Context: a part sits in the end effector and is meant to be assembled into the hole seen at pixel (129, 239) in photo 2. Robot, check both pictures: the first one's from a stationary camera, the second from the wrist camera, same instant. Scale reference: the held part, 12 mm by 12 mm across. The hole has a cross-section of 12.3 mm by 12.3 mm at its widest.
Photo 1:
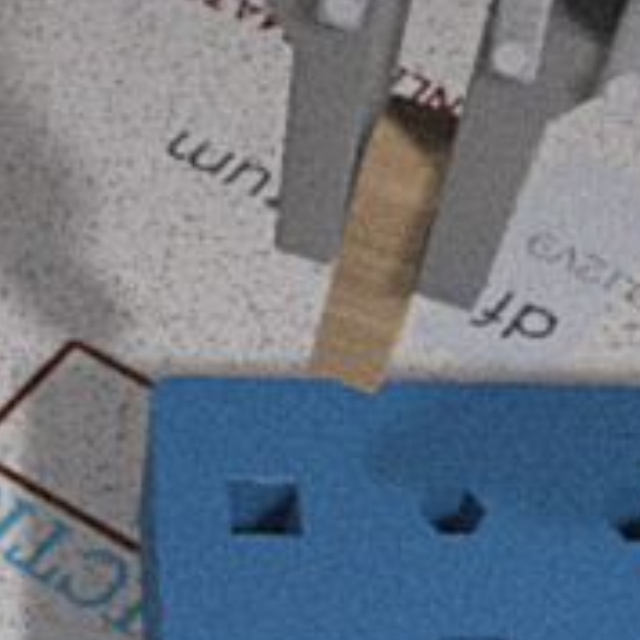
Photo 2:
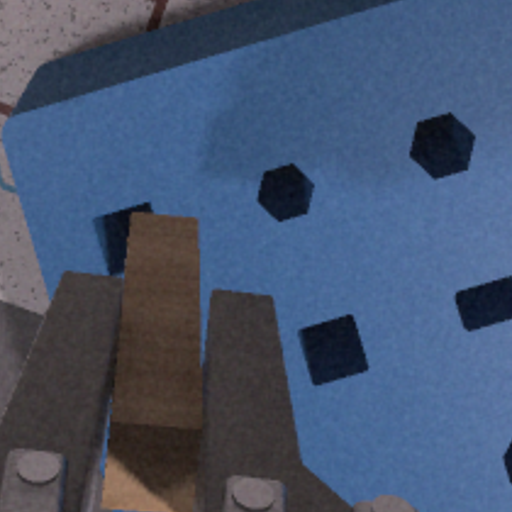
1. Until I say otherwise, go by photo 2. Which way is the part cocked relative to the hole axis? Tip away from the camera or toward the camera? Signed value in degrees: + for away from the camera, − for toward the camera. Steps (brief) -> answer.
If it were straight, the part would be seen about 26° from end-on
It's seen about 31° from end-on
Its tail end leans 31 - 26 = 5° away from the camera, so its tip points toward the camera
Answer: -5

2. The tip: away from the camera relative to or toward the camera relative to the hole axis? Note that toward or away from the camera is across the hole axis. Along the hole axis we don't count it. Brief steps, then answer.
Photo 2: tip at (161, 246), hole at (129, 239)
Photo 1: tip at (352, 355), hole at (264, 506)
Let g be the gap along the axis, d the offset away from photo 2's camera, and s the offset to the right in photo 2
s ≈ 6.3 mm
In photo 2 it looks 0.1 mm out along the axis: 0.44 g + 0.9 d - 0.03 s = 0.1
In photo 1 it looks 27.2 mm out along the axis: 0.65 g - 0.74 d - 0.19 s = 27.2
Solving: g = 28.3 mm, d = -13.5 mm
Answer: Toward

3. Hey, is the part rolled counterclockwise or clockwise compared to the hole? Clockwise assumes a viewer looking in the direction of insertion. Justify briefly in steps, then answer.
Across its tip, its midline runs from (127, 243) to (194, 250)
Matched to the hole, that would run from (129, 256) to (193, 237)
So it's rolled about 23° clockwise
Answer: Clockwise

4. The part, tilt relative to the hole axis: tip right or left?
Left

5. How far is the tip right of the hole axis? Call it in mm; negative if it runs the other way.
6.3

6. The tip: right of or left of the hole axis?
Right
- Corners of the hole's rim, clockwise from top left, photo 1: (228, 479), (296, 480), (301, 534), (232, 533)
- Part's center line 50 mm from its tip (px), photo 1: (418, 133)
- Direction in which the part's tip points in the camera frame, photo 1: [-0.05, 0.46, 0.89]
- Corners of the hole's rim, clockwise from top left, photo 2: (92, 219), (149, 202), (166, 259), (109, 276)
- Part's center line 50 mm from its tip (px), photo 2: (151, 467)
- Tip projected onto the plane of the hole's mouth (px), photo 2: (170, 179)
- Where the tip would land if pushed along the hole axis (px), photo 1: (326, 467)

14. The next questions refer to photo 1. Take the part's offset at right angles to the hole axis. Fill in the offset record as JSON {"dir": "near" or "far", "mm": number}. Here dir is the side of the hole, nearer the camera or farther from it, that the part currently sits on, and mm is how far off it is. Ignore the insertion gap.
{"dir": "far", "mm": 11.9}

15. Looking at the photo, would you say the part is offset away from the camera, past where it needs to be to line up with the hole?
Yes
